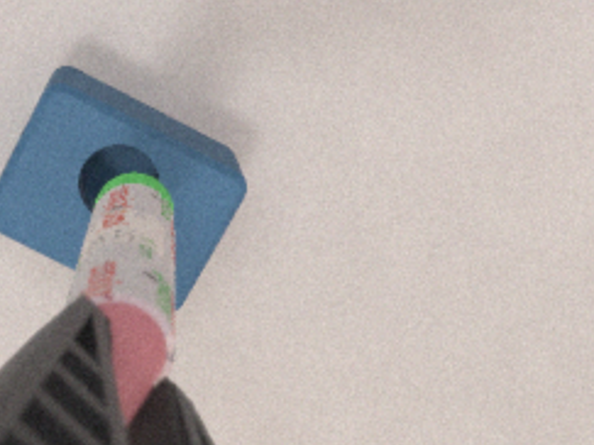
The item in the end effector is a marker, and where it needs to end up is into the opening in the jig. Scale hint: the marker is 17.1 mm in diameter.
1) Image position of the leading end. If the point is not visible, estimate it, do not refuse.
(134, 210)
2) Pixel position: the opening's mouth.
(119, 184)
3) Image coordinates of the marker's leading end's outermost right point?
(169, 211)
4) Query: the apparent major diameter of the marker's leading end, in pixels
69 px
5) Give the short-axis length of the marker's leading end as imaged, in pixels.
67 px
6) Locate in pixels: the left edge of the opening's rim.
(78, 183)
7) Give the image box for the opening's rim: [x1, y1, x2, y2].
[78, 144, 159, 223]
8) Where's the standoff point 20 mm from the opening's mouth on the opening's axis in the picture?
(118, 207)
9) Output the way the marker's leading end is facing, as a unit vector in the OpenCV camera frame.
[0.10, -0.18, 0.98]
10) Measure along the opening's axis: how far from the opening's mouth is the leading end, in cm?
Unclear from nearly end-on: probably 0.60 to 3.20 cm. A side view would help.
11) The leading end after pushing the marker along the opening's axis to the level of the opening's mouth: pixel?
(133, 187)
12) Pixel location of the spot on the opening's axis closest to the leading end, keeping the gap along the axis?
(118, 207)
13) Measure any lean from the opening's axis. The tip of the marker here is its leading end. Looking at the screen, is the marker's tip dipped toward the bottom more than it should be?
Yes
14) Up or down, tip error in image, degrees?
Down 3°
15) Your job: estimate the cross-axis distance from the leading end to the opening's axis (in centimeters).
0.35 cm
